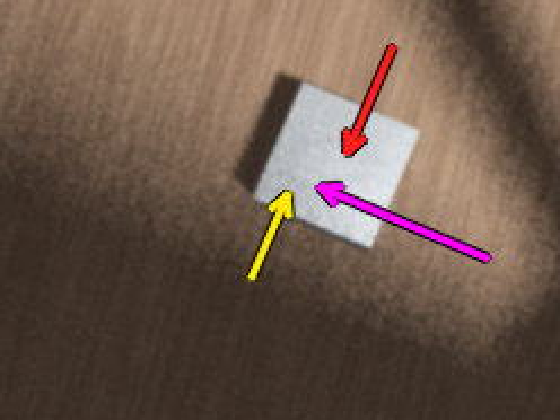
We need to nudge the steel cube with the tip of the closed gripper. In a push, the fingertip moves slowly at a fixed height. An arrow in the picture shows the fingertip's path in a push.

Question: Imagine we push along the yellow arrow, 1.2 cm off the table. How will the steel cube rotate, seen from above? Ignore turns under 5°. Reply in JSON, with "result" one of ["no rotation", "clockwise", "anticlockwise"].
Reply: {"result": "clockwise"}
